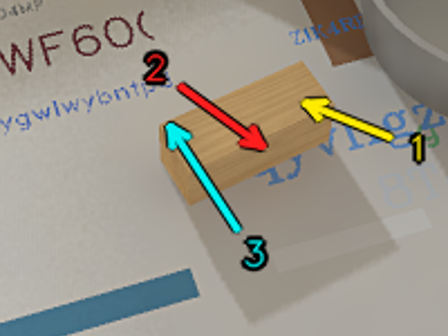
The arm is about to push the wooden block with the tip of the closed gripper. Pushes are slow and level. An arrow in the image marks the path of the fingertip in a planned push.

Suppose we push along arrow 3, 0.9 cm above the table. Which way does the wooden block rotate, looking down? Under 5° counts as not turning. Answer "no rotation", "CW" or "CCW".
CW
